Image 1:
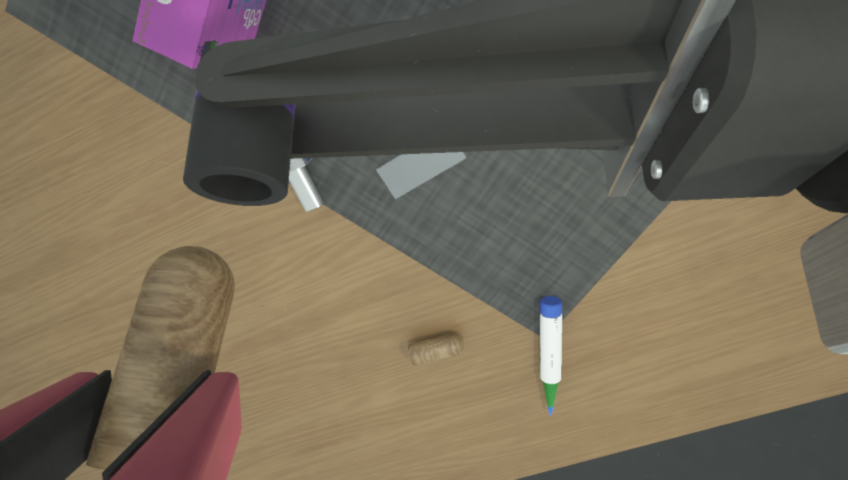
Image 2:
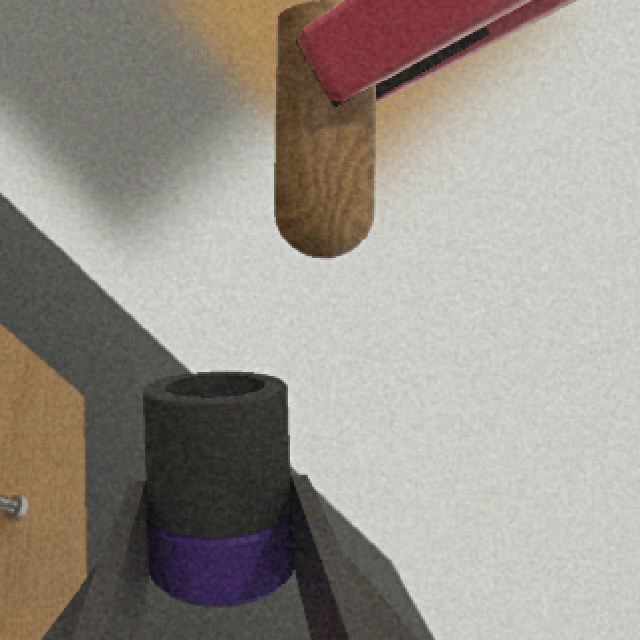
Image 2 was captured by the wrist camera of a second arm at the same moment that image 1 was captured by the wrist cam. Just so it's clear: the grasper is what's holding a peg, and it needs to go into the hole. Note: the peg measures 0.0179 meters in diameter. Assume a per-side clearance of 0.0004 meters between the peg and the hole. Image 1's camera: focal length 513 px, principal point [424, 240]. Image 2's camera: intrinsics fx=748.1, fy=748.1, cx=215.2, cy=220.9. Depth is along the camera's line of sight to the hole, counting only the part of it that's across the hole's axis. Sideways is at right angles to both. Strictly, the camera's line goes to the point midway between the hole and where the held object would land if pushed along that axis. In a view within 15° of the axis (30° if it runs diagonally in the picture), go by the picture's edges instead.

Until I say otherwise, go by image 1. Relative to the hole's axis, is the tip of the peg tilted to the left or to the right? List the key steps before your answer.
Tip at [200, 249]
30 mm back along its center line: [161, 391]
If it were straight, that would be at [181, 392]
The difference has a component of 20.3 px to the left
At about 5.54 px/mm, that's 20.3 / 5.54 = 3.7 mm
Its back end leans asin(3.7 / 30) = 7° that way, so its tip points to the right
=> right
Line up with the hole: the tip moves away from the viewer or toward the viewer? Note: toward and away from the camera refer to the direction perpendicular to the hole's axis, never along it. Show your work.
Image 1: tip at [200, 249], hole at [236, 188]
Image 2: tip at [323, 258], hole at [215, 385]
Let g be the gap along the axis, d the offset away from image 1's camera, and s the offset to the right in image 1
s ≈ -6.2 mm
In image 1 it looks 14.1 mm out along the axis: 0.93 g + 0.36 d + 0.01 s = 14.1
In image 2 it looks 19.9 mm across the axis (right is positive): -0.85 d - 0.53 s = 19.9
Solving: g = 22.8 mm, d = -19.5 mm
=> away
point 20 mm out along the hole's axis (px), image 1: [228, 260]
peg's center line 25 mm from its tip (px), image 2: [325, 120]
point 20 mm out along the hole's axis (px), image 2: [211, 276]
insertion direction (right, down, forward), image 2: [0.04, 1.00, 0.00]
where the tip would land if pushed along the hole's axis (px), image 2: [327, 387]
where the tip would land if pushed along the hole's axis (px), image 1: [213, 154]
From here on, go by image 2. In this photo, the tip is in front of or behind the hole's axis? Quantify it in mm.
in front, 3.6 mm
